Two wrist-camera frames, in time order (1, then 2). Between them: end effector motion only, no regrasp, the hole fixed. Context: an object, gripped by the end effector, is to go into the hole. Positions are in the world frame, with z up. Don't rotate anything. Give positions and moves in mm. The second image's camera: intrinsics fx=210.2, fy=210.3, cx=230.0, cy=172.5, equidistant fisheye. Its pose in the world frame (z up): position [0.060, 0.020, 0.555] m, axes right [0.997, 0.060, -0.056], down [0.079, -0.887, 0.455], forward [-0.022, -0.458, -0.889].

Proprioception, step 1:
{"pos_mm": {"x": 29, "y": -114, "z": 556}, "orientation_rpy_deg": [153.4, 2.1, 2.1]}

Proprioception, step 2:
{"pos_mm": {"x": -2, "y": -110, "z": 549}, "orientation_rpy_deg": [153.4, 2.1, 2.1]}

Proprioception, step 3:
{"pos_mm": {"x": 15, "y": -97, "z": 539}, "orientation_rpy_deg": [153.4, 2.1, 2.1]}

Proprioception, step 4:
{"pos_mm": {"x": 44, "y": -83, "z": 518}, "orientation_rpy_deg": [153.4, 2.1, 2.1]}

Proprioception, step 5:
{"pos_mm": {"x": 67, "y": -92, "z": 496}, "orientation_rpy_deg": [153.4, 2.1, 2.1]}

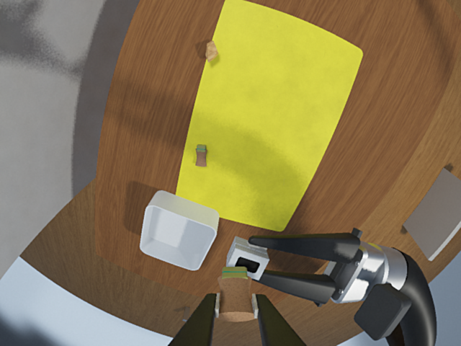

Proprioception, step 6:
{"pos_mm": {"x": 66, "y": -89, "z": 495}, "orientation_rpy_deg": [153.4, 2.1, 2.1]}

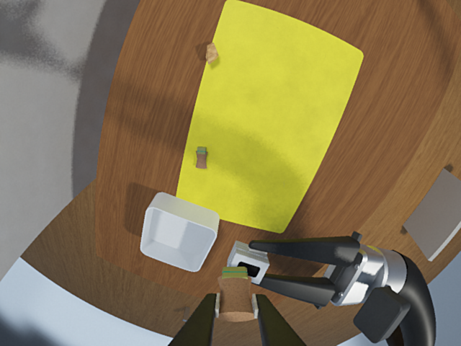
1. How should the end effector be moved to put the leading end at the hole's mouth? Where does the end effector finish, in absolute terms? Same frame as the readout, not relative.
{"x": 76, "y": -95, "z": 488}
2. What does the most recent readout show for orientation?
[153.4, 2.1, 2.1]
